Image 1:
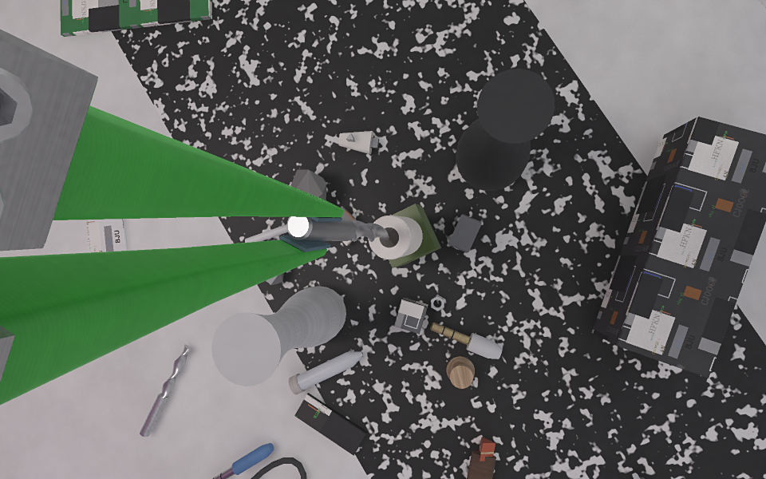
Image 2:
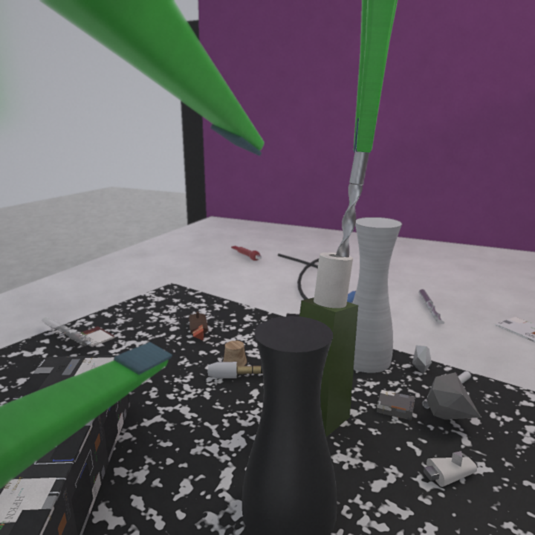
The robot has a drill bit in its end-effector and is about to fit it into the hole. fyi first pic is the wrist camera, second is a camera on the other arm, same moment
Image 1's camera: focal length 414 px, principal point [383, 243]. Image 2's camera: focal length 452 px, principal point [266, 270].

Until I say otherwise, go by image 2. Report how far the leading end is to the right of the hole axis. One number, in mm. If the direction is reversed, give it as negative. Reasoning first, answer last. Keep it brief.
Leading end at [342, 256], hole at [336, 255]
Gap along the axis ≈ 0.4 mm
Pushed straight in, it lands at [342, 256]
Its miss has a component of 6.0 px to the right
Scale that way ≈ 1.59 px/mm
Offset = 6.0 / 1.59 = 3.8 mm
=> 3.8

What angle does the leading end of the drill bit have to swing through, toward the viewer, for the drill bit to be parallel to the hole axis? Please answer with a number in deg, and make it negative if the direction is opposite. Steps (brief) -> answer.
If it were straight, the drill bit would be seen about 80° from end-on
It's seen about 79° from end-on
Its rear end leans 80 - 79 = 1° toward the viewer, so its leading end points away from the viewer
=> 1

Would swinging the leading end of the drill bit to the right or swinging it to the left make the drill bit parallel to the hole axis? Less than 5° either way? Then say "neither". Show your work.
Leading end at [342, 256]
50 mm back along its center line: [357, 176]
If it were straight, that would be at [353, 176]
The difference has a component of 4.0 px to the right
At about 1.66 px/mm, that's 4.0 / 1.66 = 2.4 mm
Its rear end leans asin(2.4 / 50) = 3° that way, so its leading end points to the left
=> neither
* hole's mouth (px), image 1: [389, 237]
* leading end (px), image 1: [382, 233]
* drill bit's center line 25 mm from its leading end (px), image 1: [364, 231]
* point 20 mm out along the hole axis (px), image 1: [377, 238]
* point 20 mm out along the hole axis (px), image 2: [340, 224]
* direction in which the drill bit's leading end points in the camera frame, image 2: [-0.14, 0.96, 0.25]
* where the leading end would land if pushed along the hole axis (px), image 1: [382, 233]
